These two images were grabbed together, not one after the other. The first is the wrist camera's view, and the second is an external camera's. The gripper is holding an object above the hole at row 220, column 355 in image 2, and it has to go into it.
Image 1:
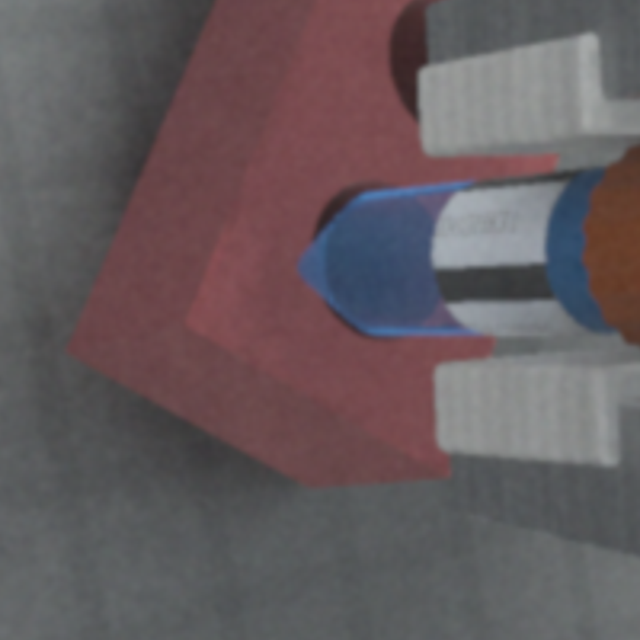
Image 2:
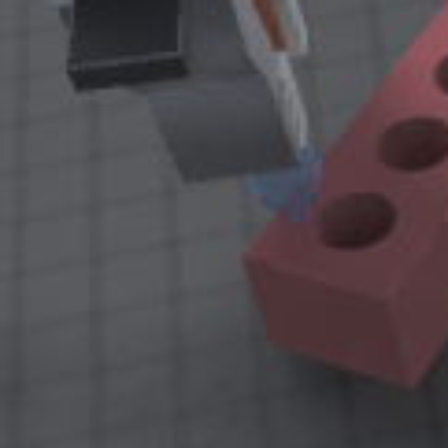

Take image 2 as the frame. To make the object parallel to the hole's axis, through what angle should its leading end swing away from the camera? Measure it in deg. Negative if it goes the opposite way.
-6

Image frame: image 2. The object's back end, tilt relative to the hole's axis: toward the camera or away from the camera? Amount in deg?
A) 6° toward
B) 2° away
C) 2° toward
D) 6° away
A
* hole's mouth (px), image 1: [379, 260]
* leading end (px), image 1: [311, 267]
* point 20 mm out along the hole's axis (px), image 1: [495, 231]
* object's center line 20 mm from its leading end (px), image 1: [428, 260]
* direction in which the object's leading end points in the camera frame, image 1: [-0.53, 0.01, 0.85]
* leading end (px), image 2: [300, 219]
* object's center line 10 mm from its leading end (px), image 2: [289, 189]
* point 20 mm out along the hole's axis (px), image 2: [335, 152]
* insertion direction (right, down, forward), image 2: [0.07, 0.68, 0.73]
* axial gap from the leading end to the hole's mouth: 0.0033 m
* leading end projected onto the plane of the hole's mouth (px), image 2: [303, 230]
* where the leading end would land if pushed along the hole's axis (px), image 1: [294, 271]

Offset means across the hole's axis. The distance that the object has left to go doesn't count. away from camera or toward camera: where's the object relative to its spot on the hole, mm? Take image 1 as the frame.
toward camera, 11.1 mm

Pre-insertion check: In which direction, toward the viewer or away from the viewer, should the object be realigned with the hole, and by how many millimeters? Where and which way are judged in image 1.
Away from the viewer, 11.1 mm
